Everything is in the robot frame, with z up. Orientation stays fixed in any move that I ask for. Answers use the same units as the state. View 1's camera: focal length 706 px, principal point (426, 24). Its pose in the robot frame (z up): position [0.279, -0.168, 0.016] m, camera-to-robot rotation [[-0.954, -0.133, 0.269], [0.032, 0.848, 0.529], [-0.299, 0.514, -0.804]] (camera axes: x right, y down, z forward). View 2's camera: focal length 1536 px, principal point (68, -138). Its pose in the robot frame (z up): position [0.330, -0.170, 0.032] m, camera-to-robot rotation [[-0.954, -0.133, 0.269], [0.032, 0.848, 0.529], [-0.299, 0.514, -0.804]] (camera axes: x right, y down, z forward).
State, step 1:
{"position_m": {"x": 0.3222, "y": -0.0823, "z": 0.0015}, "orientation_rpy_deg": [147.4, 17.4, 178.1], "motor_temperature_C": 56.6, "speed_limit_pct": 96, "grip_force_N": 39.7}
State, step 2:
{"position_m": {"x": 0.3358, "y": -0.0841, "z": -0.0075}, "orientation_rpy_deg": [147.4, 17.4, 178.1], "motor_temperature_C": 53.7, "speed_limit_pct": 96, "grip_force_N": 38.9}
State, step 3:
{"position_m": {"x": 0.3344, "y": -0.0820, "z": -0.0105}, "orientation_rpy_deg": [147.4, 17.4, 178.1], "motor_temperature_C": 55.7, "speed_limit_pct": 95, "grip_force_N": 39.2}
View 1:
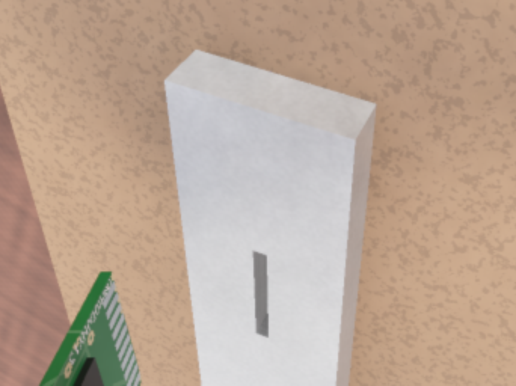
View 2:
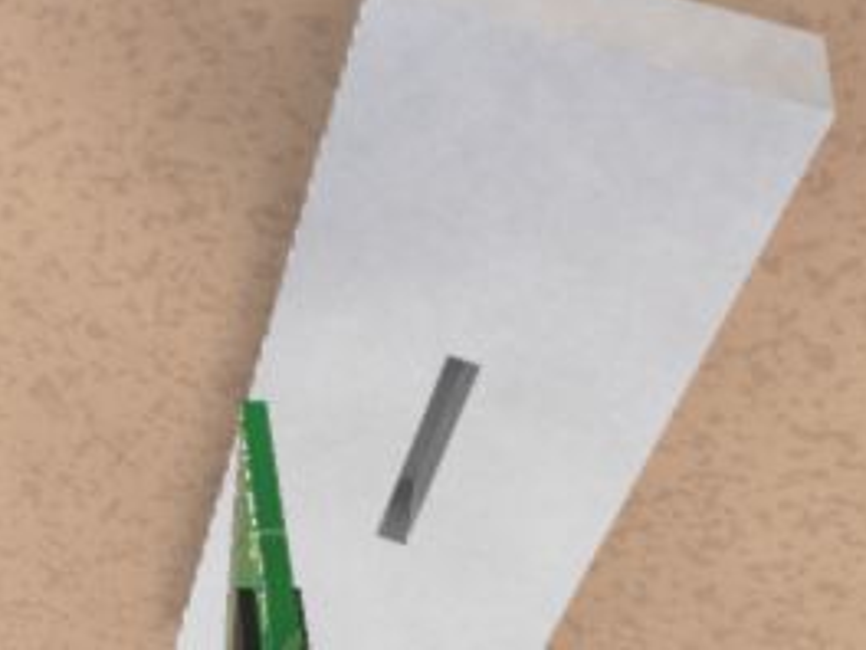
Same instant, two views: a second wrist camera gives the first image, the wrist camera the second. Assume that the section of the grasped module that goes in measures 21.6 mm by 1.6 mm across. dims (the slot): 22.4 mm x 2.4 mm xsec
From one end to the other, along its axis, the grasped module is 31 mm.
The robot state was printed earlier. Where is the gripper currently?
{"x": 0.3344, "y": -0.0820, "z": -0.0105}

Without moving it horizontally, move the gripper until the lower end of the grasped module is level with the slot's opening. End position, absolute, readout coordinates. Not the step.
{"x": 0.3344, "y": -0.0820, "z": -0.0272}

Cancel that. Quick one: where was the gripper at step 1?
{"x": 0.3222, "y": -0.0823, "z": 0.0015}

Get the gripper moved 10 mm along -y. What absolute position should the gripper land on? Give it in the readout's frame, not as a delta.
{"x": 0.3344, "y": -0.0920, "z": -0.0105}
